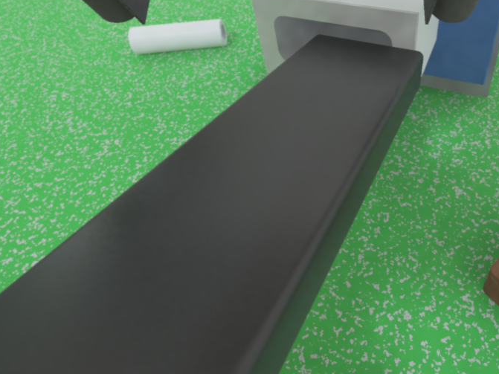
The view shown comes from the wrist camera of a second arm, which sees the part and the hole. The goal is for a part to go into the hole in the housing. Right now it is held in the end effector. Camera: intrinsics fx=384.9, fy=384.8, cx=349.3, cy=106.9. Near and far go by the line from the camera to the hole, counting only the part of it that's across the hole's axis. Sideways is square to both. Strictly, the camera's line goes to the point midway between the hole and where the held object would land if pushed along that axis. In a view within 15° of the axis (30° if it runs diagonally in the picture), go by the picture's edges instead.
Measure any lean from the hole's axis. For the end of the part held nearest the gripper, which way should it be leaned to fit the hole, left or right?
right
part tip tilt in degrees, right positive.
5
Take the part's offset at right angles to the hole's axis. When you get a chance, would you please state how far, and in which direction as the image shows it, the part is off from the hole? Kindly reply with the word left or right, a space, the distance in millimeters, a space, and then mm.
right 11 mm
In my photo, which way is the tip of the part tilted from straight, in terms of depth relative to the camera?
Away from the camera
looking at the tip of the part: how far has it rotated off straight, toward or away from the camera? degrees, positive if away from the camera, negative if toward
+6°
